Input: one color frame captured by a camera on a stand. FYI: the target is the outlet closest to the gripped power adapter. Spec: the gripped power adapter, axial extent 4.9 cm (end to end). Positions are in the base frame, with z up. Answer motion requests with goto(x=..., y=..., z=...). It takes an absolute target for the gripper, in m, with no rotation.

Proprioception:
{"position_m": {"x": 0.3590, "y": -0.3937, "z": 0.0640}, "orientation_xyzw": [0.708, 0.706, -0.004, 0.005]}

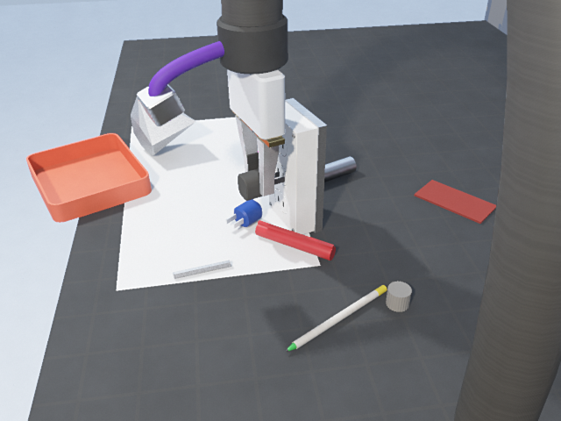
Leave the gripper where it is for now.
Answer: goto(x=0.3590, y=-0.3937, z=0.0640)
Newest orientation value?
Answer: [0.708, 0.706, -0.004, 0.005]
